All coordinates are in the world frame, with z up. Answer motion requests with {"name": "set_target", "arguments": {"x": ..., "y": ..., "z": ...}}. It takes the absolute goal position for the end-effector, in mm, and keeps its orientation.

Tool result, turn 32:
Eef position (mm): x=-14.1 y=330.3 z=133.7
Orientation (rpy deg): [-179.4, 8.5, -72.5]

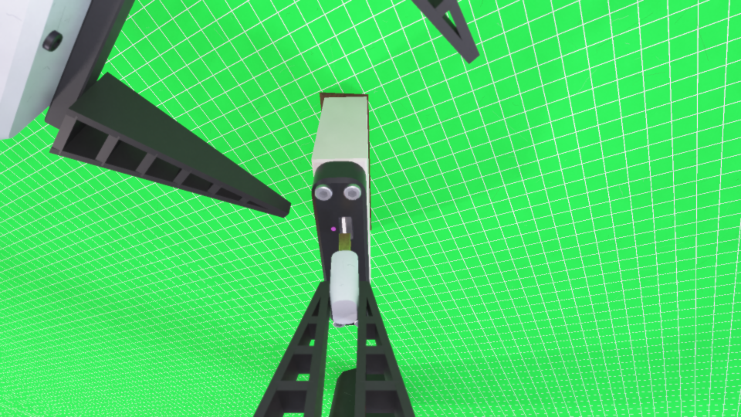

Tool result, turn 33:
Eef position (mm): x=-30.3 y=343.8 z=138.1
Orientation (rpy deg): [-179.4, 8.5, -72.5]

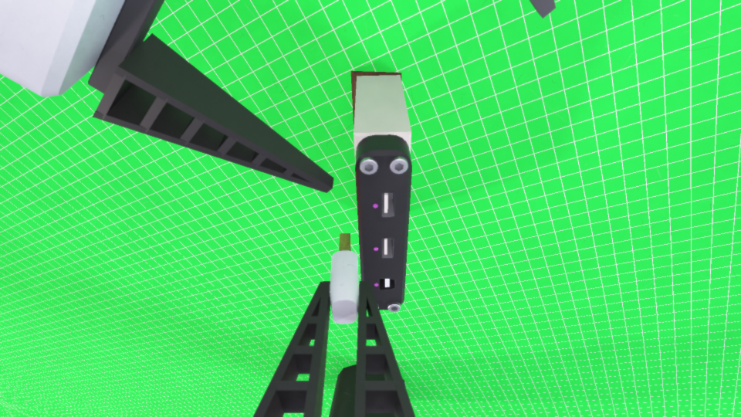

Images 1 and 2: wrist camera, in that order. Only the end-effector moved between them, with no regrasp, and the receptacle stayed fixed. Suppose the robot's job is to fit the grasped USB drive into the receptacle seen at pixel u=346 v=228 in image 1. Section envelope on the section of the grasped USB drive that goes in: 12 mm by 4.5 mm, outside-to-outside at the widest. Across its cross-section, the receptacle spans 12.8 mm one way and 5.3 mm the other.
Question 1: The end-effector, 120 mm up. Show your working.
Now at x=-30.3 y=343.8 z=138.1
Move by x=0.0 y=0.0 z=120.0
x: -30.3 + 0.0 = -30.3
y: 343.8 + 0.0 = 343.8
z: 138.1 + 120.0 = 258.1
=> {"name": "set_target", "arguments": {"x": -30.3, "y": 343.8, "z": 258.1}}

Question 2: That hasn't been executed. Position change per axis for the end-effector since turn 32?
x=-16.2 y=13.5 z=4.4
